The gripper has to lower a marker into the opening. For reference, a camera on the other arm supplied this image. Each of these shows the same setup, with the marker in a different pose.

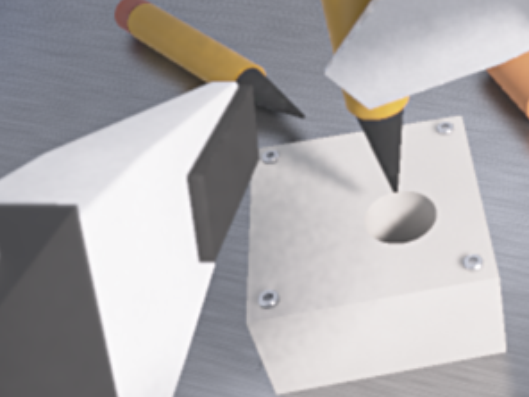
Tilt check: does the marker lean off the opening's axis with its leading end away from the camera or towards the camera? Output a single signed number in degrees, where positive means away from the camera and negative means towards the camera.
0.0
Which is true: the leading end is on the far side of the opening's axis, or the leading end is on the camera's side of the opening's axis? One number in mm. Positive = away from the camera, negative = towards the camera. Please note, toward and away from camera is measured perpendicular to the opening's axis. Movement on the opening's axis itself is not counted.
0
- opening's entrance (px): (400, 216)

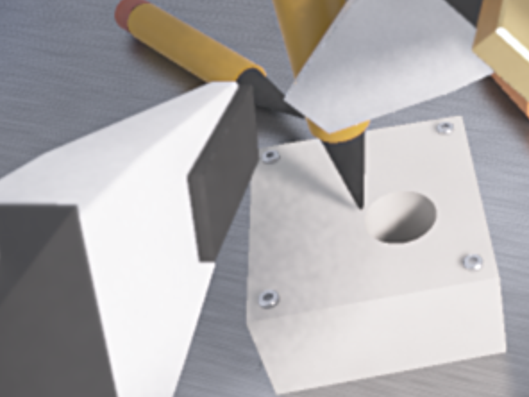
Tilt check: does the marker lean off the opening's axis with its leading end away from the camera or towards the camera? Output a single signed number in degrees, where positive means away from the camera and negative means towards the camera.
0.6
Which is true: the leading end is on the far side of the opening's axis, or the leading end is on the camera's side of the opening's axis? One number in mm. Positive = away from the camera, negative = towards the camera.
4
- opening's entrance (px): (400, 216)

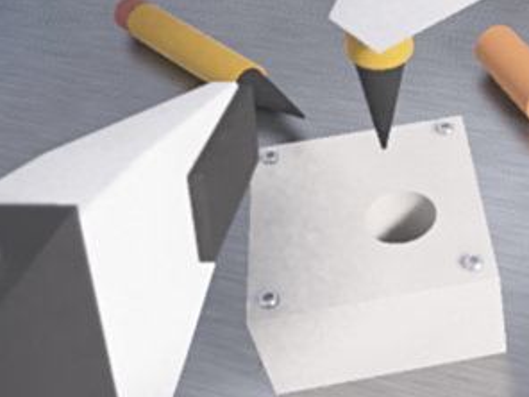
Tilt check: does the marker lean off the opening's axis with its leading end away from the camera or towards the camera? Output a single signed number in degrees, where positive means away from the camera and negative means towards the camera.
2.3
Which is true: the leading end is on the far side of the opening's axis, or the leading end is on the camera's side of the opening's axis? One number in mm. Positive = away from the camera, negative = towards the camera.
3
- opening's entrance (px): (400, 216)

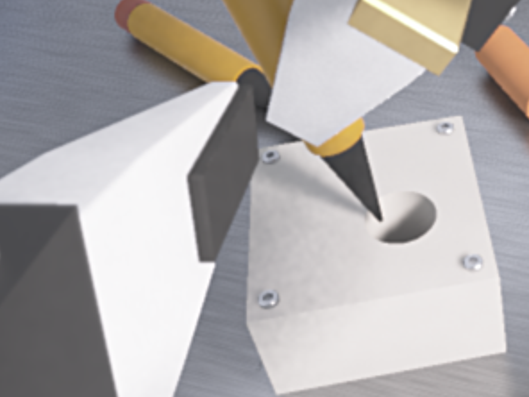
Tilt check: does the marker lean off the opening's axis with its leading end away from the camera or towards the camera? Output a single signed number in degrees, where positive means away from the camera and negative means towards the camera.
-4.2
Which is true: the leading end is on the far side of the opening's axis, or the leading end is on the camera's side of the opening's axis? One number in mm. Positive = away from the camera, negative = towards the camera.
0
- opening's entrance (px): (400, 216)

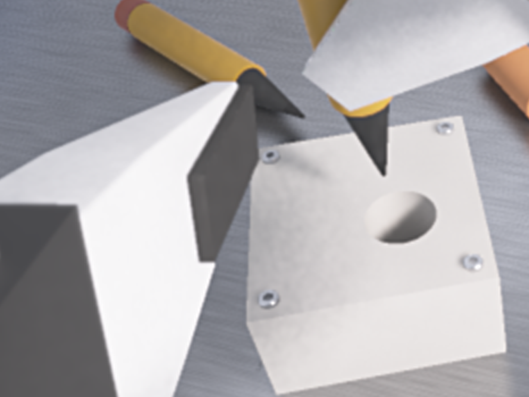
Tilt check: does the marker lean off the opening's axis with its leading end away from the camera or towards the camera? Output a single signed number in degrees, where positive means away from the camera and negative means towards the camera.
8.0
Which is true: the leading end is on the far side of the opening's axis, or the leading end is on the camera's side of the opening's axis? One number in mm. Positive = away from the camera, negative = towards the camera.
1
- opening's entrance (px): (400, 216)

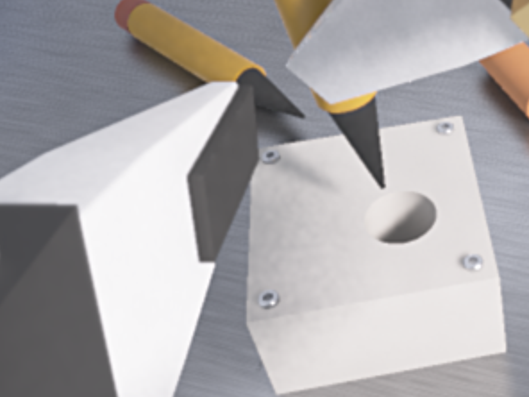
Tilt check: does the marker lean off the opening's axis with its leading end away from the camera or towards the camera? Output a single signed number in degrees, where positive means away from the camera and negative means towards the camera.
-3.1
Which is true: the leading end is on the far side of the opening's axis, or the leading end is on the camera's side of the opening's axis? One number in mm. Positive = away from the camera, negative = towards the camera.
-1
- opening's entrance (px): (400, 216)

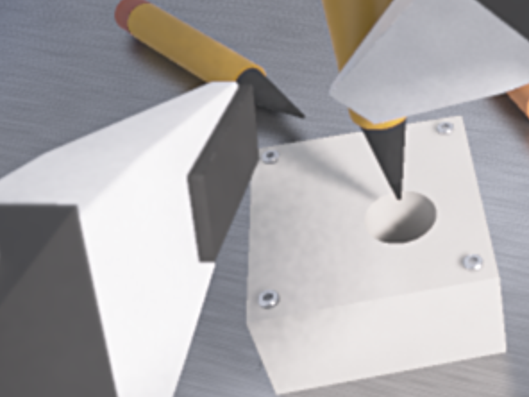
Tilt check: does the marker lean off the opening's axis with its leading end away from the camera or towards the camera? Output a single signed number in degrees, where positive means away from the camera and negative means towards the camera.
0.1
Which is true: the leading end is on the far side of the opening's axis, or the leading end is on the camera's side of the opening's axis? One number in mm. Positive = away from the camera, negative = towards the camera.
1
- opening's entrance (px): (400, 216)
